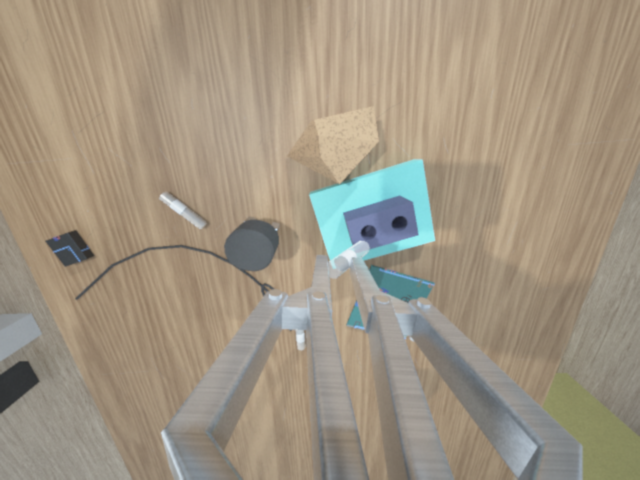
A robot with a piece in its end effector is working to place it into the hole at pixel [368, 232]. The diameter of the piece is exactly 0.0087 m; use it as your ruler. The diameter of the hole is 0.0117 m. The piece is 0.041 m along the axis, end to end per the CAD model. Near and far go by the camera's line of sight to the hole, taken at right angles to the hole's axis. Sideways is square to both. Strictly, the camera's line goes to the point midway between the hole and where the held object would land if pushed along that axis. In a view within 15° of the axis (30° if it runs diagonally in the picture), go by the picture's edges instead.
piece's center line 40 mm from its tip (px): (332, 269)
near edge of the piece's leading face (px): (361, 241)
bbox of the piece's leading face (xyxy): [357, 241, 369, 253]
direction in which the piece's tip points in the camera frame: [0.52, -0.26, 0.81]
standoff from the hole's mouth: 27.8 mm
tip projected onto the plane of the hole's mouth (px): (356, 233)
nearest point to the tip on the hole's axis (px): (377, 246)
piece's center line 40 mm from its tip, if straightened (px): (378, 278)

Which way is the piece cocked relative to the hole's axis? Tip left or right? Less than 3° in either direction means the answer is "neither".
right

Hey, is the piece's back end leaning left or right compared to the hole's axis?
left

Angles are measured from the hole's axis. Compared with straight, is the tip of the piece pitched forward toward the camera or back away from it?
The tip is pitched back away from the camera.
